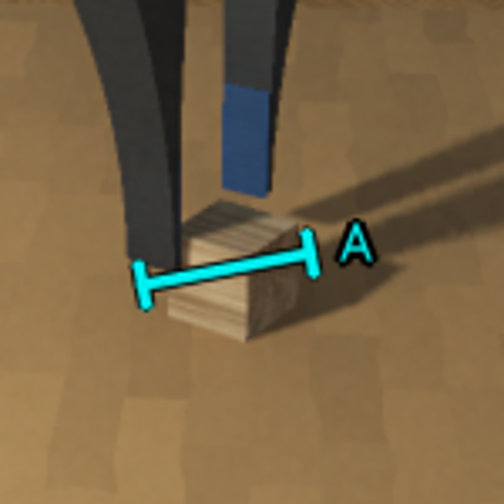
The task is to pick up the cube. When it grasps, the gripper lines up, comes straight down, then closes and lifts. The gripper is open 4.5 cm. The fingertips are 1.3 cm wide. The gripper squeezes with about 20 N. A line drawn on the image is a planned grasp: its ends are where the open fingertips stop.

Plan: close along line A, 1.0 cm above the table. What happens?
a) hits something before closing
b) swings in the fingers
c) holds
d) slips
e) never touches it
c
